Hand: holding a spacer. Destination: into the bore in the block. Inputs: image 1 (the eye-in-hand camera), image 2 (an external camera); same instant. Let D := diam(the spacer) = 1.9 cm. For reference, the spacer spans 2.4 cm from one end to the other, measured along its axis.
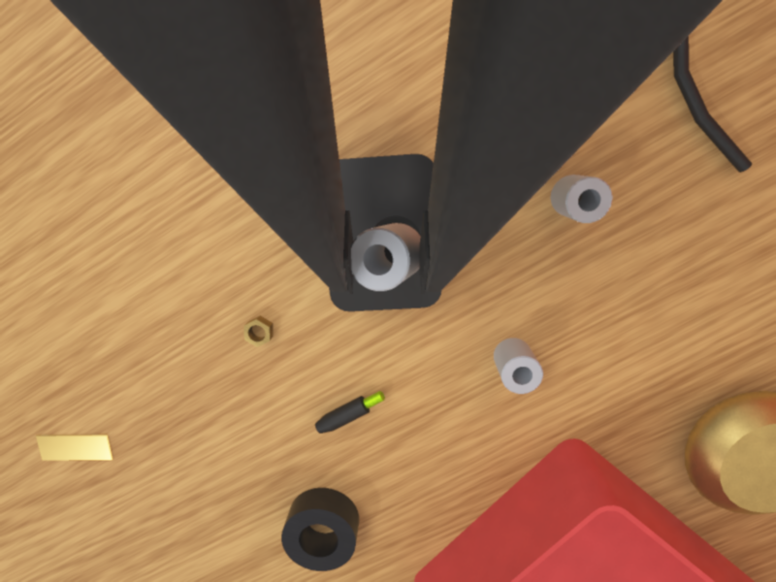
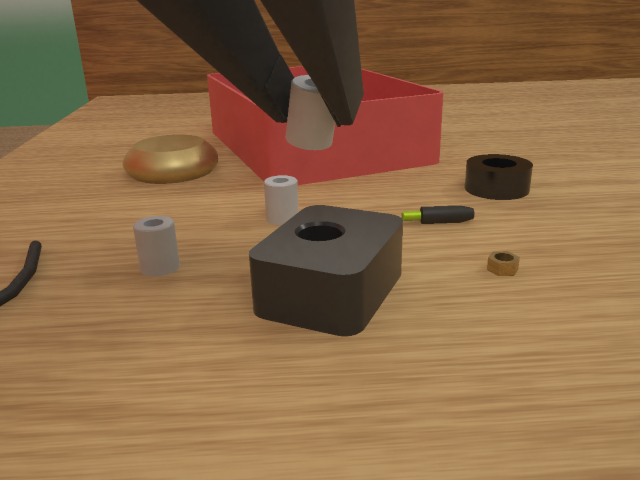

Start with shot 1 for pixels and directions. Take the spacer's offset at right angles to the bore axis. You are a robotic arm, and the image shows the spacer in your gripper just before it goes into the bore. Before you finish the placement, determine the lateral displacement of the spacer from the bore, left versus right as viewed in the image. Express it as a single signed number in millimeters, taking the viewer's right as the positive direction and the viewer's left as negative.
+2 mm
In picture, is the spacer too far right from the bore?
Yes
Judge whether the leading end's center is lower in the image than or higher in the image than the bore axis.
Higher
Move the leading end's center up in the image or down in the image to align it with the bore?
Down
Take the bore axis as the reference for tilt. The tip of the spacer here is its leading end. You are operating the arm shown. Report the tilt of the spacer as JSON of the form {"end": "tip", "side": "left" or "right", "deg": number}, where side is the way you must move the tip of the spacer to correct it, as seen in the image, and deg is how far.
{"end": "tip", "side": "left", "deg": 12}
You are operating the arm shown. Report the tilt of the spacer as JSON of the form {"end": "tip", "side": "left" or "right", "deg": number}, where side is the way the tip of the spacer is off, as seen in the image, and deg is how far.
{"end": "tip", "side": "right", "deg": 12}
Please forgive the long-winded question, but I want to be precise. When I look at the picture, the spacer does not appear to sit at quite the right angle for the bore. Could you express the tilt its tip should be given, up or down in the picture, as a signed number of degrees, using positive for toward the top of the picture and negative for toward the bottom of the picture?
+4°
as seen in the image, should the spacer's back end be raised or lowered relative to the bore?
it should be lowered.
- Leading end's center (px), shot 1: (397, 251)
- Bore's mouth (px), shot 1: (395, 242)
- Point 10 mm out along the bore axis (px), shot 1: (395, 246)
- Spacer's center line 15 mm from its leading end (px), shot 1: (385, 256)
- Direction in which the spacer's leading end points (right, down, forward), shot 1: [0.26, -0.19, 0.95]
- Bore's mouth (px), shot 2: (320, 230)
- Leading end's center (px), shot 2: (308, 139)
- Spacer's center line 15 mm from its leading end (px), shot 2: (313, 104)
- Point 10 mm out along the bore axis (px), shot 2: (319, 209)
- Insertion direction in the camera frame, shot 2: [0.02, 0.91, 0.40]
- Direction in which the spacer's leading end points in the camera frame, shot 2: [-0.13, 0.83, 0.55]
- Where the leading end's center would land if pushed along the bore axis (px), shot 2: (311, 233)
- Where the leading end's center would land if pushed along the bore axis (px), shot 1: (400, 232)
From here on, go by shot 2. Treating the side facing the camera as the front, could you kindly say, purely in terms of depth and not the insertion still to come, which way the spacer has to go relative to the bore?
Toward the back
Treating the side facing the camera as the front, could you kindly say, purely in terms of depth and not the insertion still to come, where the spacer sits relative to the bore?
In front of it
